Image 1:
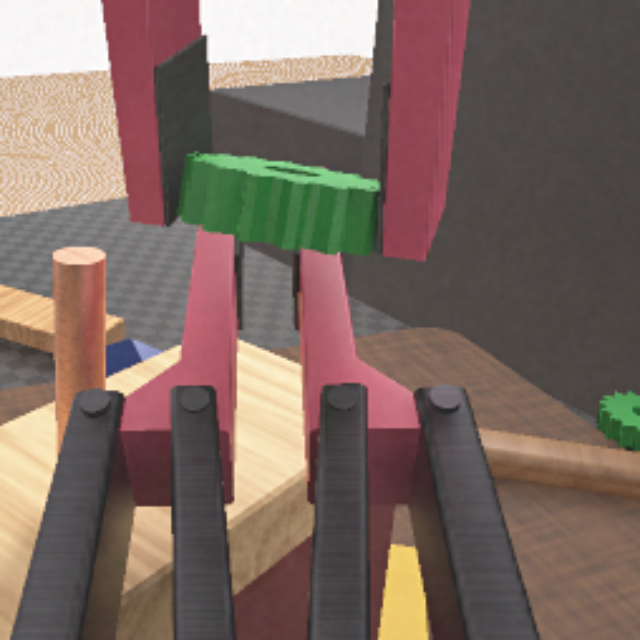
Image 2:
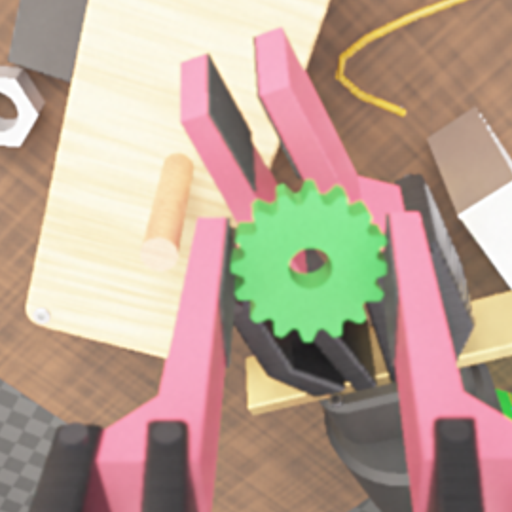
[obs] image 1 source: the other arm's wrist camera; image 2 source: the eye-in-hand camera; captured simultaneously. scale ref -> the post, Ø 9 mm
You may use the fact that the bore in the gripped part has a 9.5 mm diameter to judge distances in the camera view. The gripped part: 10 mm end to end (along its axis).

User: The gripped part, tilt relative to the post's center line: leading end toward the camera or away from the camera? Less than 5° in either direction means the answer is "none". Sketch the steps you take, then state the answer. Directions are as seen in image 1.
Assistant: Leading end at (281, 230)
10 mm back along its center line: (292, 169)
If it were straight, that would be at (286, 171)
The difference has a component of 2.9 px away from the camera
At about 1.8 px/mm, that's 2.9 / 1.8 = 1.6 mm
Its back end leans asin(1.6 / 10) = 9° that way, so its leading end points toward the camera
Final answer: Toward

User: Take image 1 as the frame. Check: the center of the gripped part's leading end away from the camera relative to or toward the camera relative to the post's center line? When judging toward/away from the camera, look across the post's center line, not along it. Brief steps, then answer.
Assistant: Image 1: leading end at (281, 230), post at (79, 255)
Image 2: leading end at (307, 253), post at (158, 254)
Let g be the gap along the axis, d the offset away from image 1's camera, and s the offset to the right in image 1
s ≈ 33.9 mm
In image 1 it looks 3.6 mm out along the axis: 0.93 g + 0.35 d - 0.04 s = 3.6
In image 2 it looks -7.5 mm out along the axis: 0.51 g - 0.66 d - 0.55 s = -7.5
Solving: g = 9.1 mm, d = -9.9 mm
Final answer: Toward

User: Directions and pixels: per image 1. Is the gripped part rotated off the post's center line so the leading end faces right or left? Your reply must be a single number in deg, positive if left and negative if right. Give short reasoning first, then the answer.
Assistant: Leading end at (281, 230)
10 mm back along its center line: (292, 169)
If it were straight, that would be at (286, 171)
The difference has a component of 7.1 px right
At about 6.24 px/mm, that's 7.1 / 6.24 = 1.1 mm
Its back end leans asin(1.1 / 10) = 6° that way, so its leading end points left
Final answer: 6

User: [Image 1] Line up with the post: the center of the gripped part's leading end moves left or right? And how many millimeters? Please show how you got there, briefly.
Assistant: Leading end at (281, 230), post at (79, 255)
Gap along the axis ≈ 9.0 mm
Pushed straight on, it lands at (278, 282)
Its miss has a component of 199.9 px right
Scale that way ≈ 5.9 px/mm
Offset = 199.9 / 5.9 = 33.9 mm
Final answer: Left, 33.9 mm

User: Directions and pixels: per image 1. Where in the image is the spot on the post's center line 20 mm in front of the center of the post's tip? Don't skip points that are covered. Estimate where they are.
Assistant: (77, 142)

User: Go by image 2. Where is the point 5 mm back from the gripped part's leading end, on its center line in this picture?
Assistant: (308, 261)

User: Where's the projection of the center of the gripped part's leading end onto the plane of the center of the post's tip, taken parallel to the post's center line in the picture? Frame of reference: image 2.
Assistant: (305, 234)
